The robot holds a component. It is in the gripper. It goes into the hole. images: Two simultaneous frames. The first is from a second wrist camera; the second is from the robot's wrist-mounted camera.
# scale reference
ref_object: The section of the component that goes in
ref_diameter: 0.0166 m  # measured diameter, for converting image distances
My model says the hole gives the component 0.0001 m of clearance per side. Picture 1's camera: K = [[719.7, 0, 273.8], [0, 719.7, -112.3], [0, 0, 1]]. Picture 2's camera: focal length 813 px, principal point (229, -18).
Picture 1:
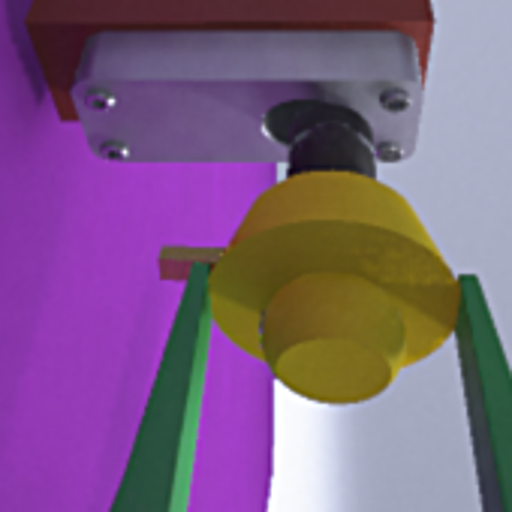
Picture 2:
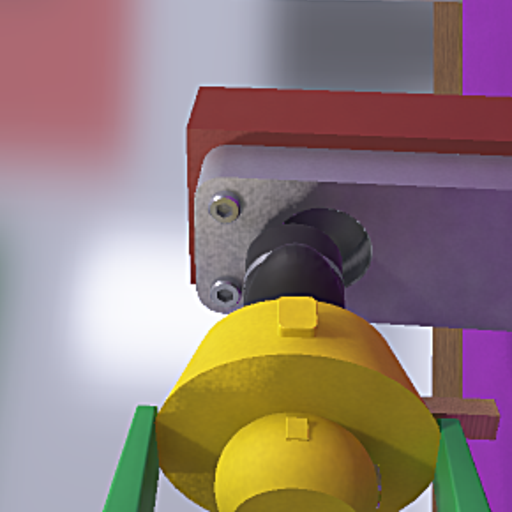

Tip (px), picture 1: (330, 133)
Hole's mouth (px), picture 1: (305, 124)
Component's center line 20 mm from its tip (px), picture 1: (331, 222)
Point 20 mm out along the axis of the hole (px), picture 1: (306, 223)
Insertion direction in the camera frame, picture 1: [0.02, -0.62, 0.78]
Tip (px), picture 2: (293, 257)
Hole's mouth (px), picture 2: (322, 250)
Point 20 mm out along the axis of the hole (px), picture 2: (324, 330)
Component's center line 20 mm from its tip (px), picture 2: (294, 357)
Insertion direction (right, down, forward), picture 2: [0.10, -0.30, 0.95]
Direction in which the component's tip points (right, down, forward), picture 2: [0.06, -0.47, 0.88]
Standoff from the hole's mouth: 2.1 mm
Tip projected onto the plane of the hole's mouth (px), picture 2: (293, 250)
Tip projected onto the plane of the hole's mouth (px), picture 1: (330, 124)

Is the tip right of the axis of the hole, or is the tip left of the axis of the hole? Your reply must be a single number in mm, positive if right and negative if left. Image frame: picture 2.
-5.1

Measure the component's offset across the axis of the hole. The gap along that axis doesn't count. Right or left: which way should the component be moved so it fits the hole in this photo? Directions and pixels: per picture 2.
right

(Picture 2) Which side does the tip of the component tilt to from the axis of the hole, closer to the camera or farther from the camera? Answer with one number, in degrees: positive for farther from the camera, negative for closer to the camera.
-11

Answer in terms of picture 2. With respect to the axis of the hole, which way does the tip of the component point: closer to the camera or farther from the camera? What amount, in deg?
11° closer
